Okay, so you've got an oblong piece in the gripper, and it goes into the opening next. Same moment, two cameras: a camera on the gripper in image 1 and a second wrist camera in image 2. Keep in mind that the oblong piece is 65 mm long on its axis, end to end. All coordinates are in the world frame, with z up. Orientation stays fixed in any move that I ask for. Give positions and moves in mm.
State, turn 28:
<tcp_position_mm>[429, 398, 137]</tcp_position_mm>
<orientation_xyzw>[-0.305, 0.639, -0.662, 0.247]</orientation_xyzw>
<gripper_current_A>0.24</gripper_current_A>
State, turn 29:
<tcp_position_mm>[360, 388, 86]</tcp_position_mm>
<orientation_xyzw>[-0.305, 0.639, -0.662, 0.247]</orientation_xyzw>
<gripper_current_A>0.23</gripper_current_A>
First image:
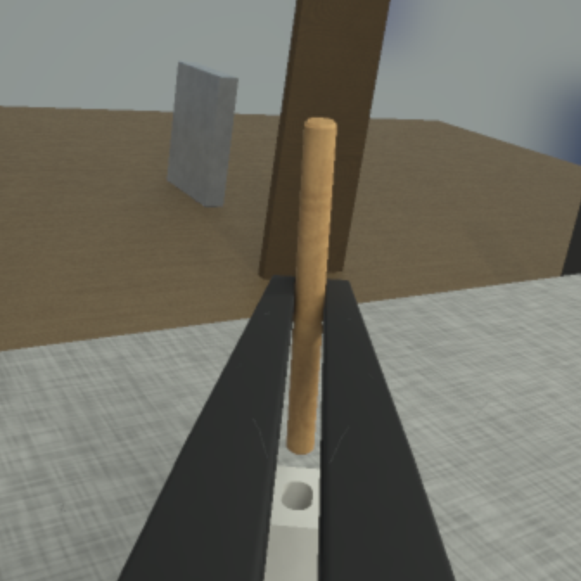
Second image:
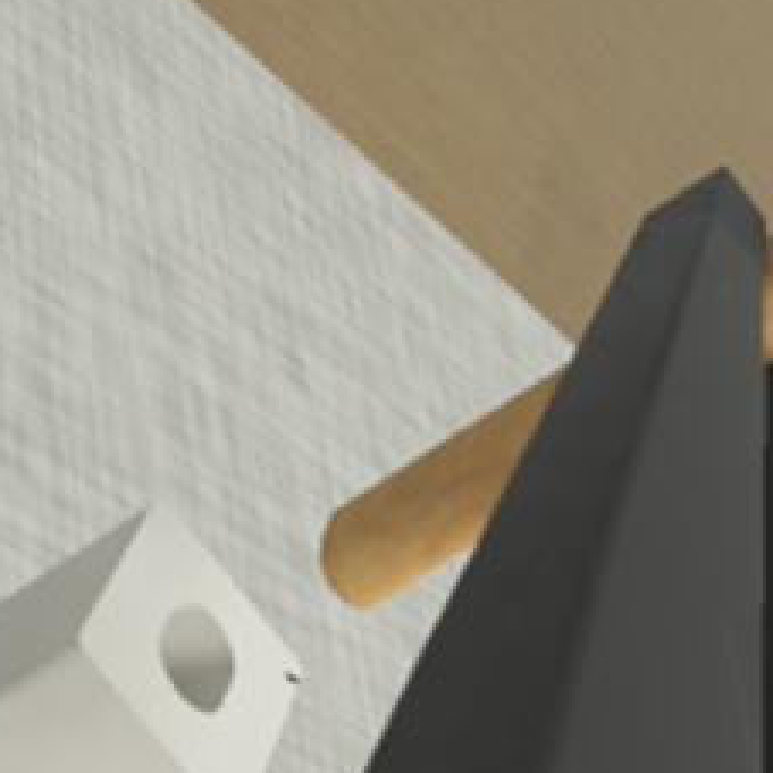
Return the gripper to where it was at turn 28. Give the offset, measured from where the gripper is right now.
[69, 10, 51]
